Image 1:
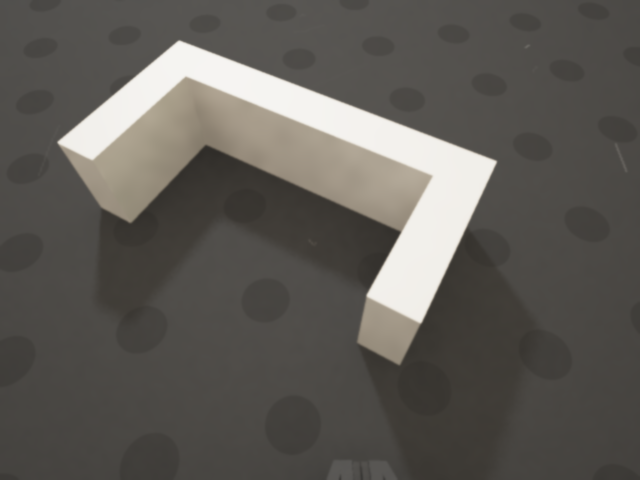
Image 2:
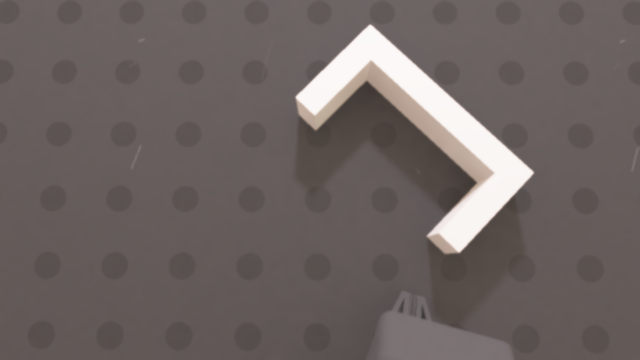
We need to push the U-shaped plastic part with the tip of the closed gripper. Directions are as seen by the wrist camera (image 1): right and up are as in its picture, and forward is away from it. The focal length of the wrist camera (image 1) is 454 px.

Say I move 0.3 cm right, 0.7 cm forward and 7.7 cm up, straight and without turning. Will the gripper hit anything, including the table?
Yes.
